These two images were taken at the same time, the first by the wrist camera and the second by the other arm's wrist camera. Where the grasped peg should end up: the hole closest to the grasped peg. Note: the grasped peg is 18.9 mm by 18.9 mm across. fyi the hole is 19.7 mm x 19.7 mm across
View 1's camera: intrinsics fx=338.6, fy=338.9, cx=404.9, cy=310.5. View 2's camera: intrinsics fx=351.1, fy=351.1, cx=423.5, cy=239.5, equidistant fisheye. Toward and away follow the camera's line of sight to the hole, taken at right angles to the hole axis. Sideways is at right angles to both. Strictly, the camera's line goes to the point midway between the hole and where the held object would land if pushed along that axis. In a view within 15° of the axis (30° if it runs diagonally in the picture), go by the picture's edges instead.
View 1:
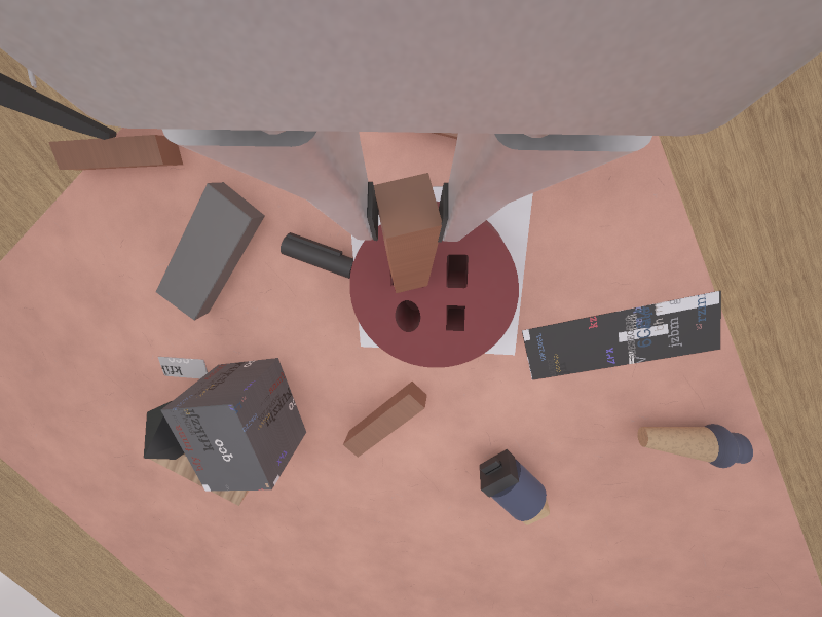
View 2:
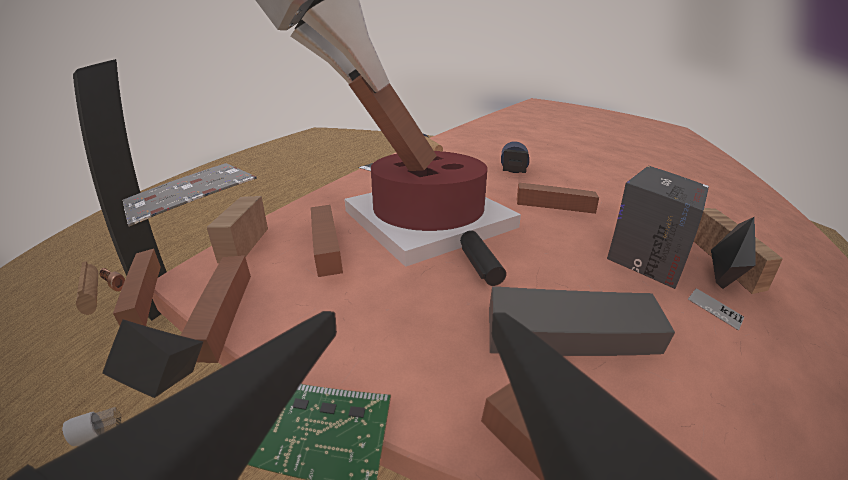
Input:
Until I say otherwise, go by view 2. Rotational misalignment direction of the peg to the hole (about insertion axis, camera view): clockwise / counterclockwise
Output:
counterclockwise

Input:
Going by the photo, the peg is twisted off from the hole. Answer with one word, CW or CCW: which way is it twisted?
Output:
CCW

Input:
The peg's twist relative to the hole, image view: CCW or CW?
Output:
CCW

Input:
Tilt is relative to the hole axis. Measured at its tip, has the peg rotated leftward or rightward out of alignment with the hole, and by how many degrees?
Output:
Rightward, 30°

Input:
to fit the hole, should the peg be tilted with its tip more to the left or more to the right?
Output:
left

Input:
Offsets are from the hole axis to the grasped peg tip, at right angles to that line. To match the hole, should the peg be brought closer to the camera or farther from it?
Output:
Closer

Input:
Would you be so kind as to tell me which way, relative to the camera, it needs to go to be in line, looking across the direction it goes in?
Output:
Toward the camera

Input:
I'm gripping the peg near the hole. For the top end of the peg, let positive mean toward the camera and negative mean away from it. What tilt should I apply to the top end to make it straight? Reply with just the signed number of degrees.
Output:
-11

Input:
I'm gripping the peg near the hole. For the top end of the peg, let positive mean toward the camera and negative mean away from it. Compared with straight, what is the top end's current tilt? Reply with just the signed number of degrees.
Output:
11

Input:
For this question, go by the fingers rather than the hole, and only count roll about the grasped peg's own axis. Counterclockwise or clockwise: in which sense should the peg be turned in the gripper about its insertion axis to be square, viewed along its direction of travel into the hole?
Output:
Clockwise
